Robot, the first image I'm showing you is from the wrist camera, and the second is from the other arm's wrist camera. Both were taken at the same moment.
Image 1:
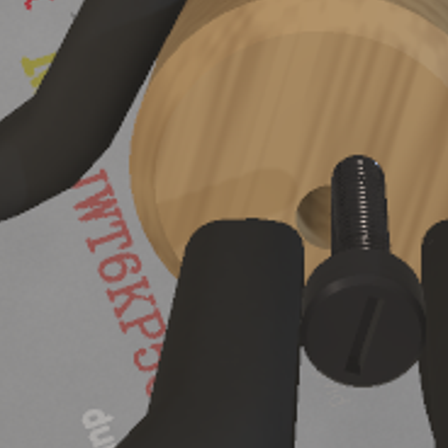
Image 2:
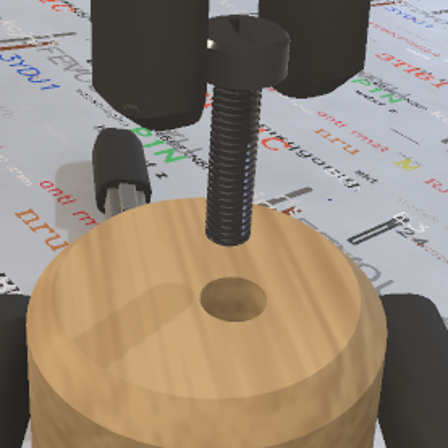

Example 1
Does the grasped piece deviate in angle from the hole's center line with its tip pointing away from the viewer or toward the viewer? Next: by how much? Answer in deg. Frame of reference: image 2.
Toward, 0.6°

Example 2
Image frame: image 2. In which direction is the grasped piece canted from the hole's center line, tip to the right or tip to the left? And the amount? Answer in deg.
Left, 0.9°

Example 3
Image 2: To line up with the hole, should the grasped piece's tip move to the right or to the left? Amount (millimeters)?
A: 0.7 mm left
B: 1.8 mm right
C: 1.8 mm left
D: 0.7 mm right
D

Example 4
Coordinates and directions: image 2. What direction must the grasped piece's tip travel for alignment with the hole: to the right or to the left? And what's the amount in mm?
Right, 0.7 mm

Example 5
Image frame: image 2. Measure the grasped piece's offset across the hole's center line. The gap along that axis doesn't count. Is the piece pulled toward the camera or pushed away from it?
pushed

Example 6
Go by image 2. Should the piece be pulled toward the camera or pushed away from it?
pulled
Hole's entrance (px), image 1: [331, 217]
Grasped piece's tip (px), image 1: [357, 178]
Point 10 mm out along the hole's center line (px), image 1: [328, 296]
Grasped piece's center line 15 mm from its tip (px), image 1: [362, 300]
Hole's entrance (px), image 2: [233, 298]
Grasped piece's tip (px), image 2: [227, 233]
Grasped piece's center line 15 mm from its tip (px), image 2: [238, 71]
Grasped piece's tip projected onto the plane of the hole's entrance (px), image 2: [226, 258]
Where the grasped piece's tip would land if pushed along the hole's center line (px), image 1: [357, 160]
